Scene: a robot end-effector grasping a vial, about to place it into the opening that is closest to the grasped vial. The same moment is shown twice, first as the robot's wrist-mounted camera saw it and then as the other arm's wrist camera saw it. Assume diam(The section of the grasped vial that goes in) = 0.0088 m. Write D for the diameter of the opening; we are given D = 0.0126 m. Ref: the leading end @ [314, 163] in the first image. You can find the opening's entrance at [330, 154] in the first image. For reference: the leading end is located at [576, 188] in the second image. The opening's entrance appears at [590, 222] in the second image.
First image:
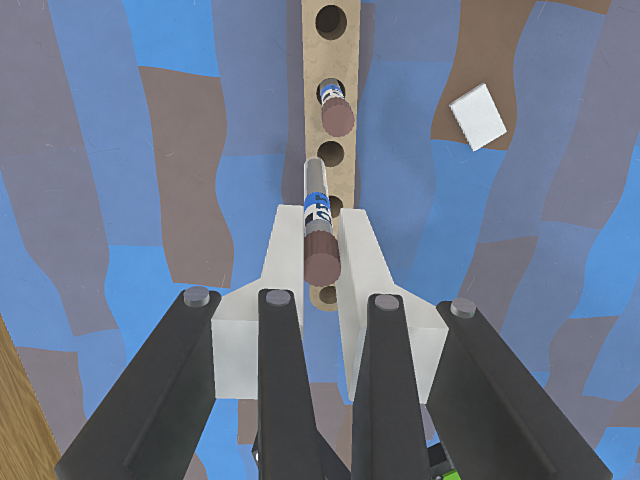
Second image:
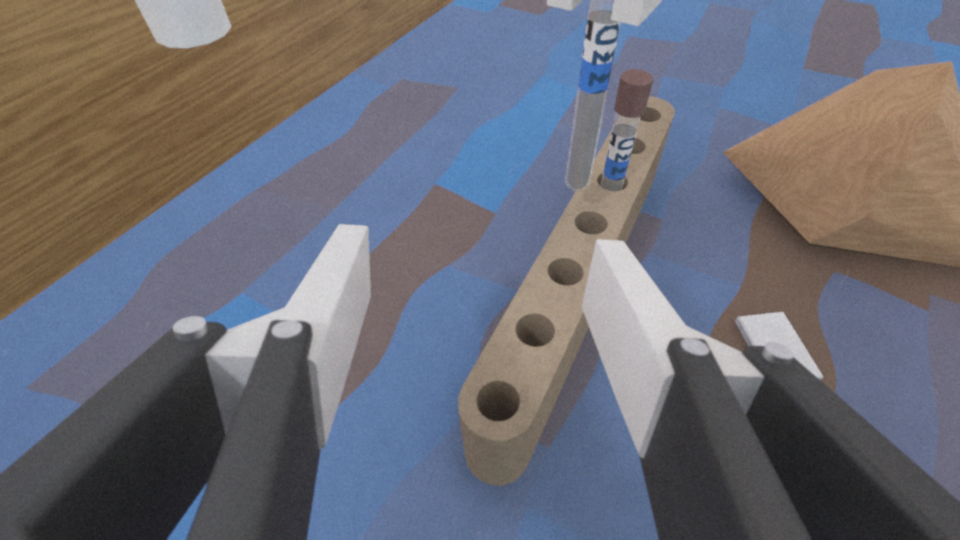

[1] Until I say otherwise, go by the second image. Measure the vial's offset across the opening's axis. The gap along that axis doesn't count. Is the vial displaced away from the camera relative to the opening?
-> Yes
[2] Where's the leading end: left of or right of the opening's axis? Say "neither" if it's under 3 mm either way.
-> left
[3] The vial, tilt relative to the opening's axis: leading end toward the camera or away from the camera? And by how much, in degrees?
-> 0°
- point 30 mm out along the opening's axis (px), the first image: [334, 179]
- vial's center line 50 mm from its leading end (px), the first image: [317, 216]
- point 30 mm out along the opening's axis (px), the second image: [604, 158]
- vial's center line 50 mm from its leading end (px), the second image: [598, 54]
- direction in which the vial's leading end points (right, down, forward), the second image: [0.02, 0.64, 0.77]
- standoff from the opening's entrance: 13.5 mm
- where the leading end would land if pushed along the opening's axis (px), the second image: [571, 215]
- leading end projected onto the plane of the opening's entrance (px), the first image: [313, 153]
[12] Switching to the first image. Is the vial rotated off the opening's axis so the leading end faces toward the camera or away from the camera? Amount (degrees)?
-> 0°
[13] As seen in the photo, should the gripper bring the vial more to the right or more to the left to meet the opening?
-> It should bring it more to the right.
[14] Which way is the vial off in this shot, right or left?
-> It's off to the left.
